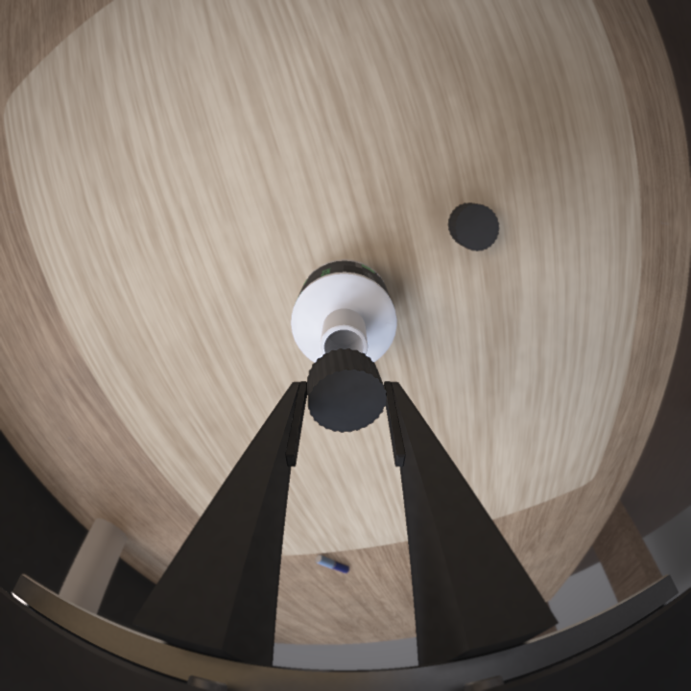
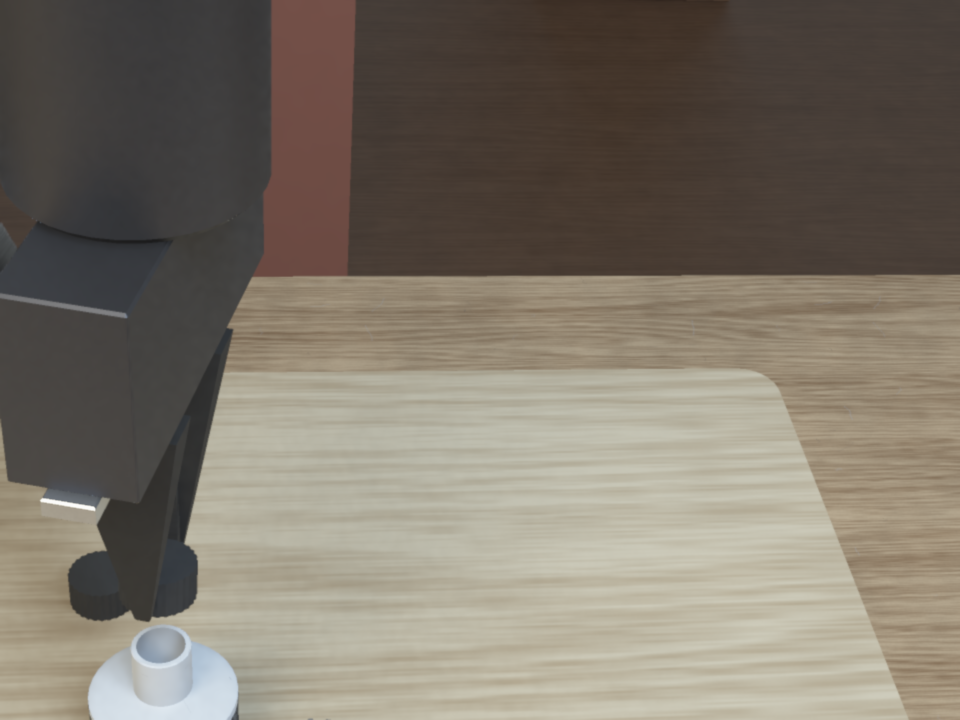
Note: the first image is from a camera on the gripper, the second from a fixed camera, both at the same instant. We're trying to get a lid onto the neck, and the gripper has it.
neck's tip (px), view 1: (343, 347)
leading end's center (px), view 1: (343, 380)
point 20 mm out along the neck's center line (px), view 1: (343, 374)
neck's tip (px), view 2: (160, 645)
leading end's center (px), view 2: (158, 593)
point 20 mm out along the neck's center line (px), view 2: (158, 600)
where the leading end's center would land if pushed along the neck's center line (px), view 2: (161, 645)
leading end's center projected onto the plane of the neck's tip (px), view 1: (343, 347)
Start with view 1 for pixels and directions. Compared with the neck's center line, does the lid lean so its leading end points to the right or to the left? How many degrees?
left, 6.7°
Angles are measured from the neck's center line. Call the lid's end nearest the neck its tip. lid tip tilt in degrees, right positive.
-6.7
